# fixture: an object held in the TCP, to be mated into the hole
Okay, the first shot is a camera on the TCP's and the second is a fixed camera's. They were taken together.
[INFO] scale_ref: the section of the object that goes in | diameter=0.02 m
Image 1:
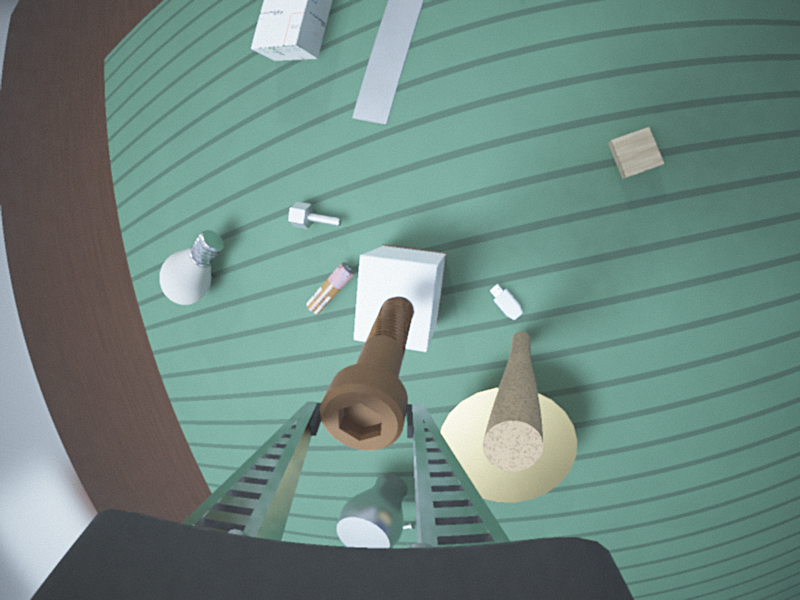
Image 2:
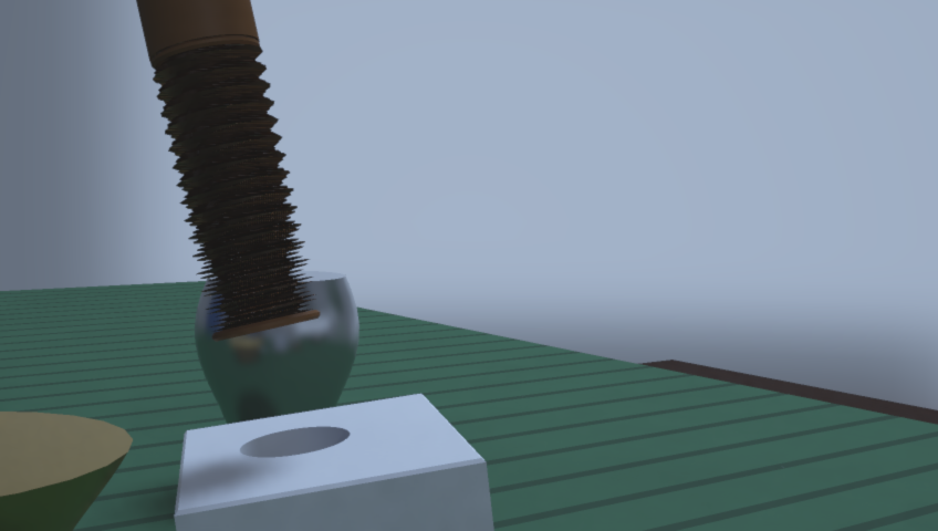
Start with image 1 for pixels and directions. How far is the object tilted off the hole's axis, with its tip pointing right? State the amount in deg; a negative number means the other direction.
-4

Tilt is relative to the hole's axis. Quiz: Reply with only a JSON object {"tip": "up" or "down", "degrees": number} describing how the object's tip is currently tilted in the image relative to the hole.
{"tip": "up", "degrees": 8}

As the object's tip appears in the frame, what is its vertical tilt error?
Tip tilted up

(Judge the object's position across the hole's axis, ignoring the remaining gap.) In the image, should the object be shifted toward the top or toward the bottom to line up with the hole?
Toward the bottom

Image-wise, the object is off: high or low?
High

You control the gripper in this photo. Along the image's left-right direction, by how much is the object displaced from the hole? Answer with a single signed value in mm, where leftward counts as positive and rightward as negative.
-3.0 mm

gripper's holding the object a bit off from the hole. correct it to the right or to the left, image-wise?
to the left
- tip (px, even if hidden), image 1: [396, 311]
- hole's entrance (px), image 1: [399, 311]
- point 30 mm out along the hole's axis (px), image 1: [388, 324]
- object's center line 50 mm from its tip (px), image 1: [382, 354]
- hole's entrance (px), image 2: [295, 441]
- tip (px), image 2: [267, 329]
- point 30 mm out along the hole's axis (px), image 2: [273, 279]
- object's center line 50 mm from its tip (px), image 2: [205, 53]
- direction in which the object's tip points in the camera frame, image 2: [0.22, 0.98, -0.02]
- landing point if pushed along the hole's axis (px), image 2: [283, 451]
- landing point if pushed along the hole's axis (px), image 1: [403, 302]

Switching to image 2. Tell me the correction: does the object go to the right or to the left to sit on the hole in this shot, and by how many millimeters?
To the right, 2.2 millimeters
